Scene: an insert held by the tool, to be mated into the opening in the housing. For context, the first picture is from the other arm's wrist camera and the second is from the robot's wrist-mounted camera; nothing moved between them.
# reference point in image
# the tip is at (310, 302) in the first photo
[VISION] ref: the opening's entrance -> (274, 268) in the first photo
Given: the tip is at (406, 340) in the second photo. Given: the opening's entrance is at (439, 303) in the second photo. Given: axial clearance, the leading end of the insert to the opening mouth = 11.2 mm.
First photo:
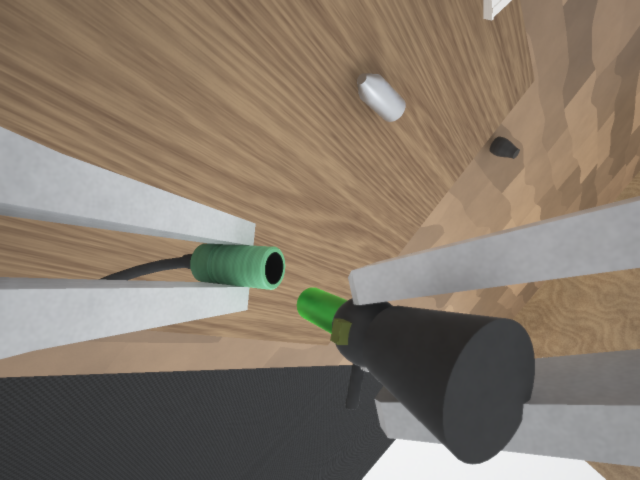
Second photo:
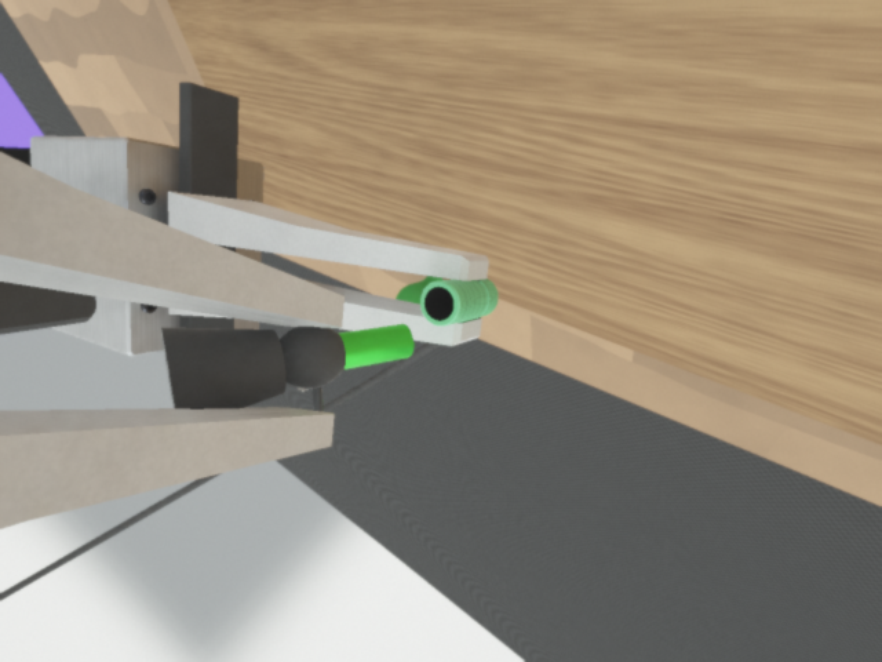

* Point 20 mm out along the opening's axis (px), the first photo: (350, 274)
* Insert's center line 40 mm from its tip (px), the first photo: (456, 373)
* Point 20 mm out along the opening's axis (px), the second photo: (389, 312)
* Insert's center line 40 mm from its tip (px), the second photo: (203, 374)
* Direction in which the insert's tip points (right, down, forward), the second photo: [0.86, -0.14, 0.48]
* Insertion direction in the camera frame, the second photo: [0.48, -0.13, 0.87]
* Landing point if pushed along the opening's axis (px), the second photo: (432, 333)
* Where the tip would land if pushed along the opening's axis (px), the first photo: (269, 297)
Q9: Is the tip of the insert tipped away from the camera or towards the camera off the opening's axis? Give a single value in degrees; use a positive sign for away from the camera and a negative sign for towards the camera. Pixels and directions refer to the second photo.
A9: -31
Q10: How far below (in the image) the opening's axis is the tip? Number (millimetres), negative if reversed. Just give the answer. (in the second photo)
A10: 6.3
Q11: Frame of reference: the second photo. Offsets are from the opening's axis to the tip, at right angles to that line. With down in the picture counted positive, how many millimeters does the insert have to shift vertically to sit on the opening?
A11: -6.3 mm
